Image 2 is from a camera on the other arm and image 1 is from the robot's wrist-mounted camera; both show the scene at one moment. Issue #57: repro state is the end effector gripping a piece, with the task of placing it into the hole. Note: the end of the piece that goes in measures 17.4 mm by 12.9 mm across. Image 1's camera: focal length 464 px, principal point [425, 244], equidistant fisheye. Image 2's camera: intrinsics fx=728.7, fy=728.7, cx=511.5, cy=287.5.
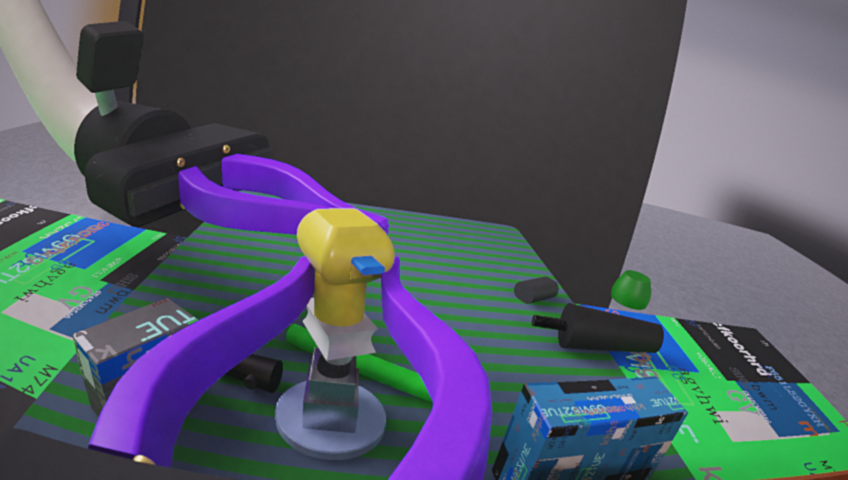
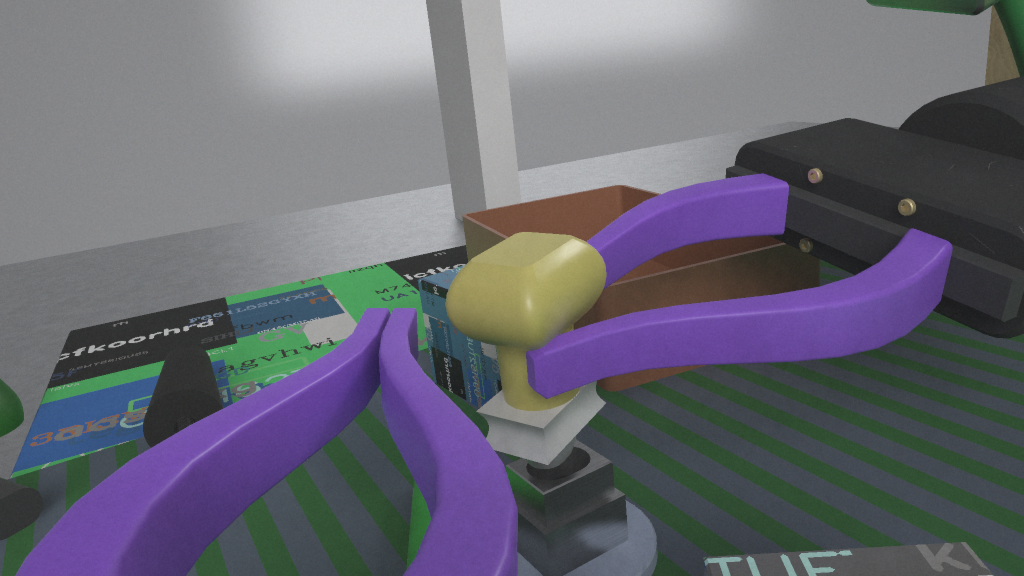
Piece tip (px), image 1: [336, 355]
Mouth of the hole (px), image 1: [334, 364]
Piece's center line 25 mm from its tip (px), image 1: [339, 302]
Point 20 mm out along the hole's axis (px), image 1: [337, 324]
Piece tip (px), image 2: [549, 453]
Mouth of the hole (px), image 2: [558, 462]
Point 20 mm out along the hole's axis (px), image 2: [551, 397]
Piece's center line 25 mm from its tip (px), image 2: [539, 373]
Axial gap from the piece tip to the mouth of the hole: 3.3 mm
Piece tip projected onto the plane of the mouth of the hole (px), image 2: [551, 464]
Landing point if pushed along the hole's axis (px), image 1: [335, 362]

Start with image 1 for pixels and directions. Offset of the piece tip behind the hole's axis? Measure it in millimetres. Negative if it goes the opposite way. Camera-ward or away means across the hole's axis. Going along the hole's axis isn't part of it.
2.0

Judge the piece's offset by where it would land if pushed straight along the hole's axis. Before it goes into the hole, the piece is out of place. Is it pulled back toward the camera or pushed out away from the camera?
Pushed out

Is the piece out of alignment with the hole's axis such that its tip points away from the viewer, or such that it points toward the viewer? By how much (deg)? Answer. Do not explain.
3° toward

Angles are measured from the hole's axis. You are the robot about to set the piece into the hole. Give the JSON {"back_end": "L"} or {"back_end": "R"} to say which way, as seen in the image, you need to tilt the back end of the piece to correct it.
{"back_end": "R"}

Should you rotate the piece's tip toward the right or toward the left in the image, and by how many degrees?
Toward the left, 2°

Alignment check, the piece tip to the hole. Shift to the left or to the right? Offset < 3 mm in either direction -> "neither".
neither

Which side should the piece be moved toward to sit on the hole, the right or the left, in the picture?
left

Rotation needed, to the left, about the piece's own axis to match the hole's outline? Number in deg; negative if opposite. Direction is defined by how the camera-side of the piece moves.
23

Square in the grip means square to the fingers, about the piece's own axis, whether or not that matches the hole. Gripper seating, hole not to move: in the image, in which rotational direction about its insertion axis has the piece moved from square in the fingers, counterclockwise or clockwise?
Counterclockwise

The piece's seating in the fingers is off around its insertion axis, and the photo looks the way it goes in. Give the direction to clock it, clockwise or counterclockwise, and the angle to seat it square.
clockwise, 30°

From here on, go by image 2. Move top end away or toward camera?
away

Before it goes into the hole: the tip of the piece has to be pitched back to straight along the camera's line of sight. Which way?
Toward the lens
